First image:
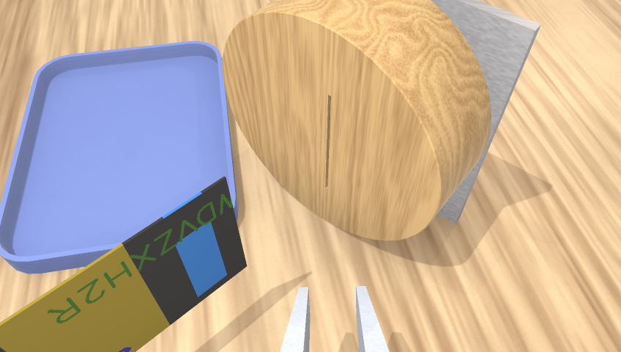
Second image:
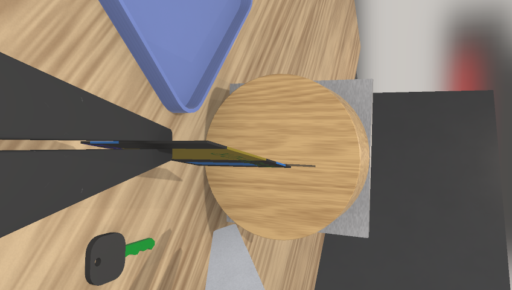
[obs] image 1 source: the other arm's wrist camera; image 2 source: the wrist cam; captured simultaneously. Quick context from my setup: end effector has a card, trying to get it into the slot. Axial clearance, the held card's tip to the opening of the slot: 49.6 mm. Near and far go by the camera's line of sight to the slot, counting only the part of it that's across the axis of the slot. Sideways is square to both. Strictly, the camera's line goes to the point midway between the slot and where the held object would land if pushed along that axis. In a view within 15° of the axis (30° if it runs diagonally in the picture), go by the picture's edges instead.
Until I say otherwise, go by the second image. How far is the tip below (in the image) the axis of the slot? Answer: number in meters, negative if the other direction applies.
-0.001
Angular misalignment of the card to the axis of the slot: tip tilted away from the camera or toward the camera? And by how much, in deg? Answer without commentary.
Away, 2 degrees
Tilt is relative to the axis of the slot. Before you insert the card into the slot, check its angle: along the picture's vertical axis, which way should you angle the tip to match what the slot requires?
Up
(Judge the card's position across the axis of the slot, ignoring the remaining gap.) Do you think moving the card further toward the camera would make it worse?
Yes
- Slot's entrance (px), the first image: (327, 146)
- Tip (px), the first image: (237, 226)
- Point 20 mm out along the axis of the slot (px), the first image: (295, 177)
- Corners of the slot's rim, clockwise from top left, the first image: (328, 96), (330, 98), (327, 187), (325, 186)
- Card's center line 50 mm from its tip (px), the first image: (106, 320)
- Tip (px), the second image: (243, 166)
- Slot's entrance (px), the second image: (274, 164)
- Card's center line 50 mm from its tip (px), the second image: (194, 154)
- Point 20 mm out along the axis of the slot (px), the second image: (262, 165)
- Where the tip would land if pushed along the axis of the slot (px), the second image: (275, 162)
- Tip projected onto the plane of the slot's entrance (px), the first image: (325, 143)
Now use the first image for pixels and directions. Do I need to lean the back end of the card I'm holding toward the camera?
Yes.
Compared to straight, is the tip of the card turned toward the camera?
Yes
